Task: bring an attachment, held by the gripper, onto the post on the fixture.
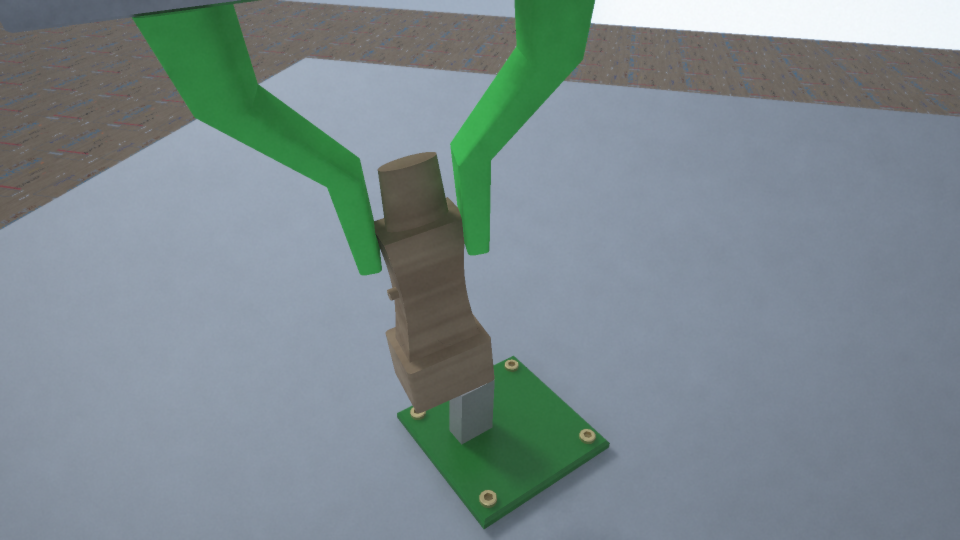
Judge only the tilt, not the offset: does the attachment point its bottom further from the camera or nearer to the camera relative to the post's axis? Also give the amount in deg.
Further, 4°
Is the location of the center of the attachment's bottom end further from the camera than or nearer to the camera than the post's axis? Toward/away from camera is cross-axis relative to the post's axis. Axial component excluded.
Nearer
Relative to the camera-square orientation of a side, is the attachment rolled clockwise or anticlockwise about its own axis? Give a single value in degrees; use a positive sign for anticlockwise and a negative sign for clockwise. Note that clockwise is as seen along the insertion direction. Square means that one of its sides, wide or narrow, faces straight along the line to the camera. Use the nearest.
+17
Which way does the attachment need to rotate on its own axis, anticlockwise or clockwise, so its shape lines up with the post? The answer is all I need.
Anticlockwise
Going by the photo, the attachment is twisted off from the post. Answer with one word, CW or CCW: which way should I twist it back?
CCW
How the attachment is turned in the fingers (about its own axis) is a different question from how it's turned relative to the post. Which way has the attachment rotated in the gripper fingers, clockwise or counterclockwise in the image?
Counterclockwise
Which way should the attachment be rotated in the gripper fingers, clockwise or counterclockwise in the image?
Clockwise
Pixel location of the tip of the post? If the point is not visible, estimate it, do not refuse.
(471, 381)
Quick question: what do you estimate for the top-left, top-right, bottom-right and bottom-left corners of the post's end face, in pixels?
(449, 382), (481, 366), (494, 379), (461, 396)
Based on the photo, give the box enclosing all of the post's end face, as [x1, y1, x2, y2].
[449, 366, 494, 396]
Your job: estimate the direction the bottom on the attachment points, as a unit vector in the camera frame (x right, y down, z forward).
[0.08, 0.78, 0.62]
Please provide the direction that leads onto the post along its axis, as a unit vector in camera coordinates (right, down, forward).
[-0.02, 0.82, 0.57]
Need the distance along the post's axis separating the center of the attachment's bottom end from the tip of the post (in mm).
17.4 mm
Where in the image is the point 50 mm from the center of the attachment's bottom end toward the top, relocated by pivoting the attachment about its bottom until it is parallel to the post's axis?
(441, 221)
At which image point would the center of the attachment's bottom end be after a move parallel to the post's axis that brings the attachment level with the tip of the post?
(444, 417)
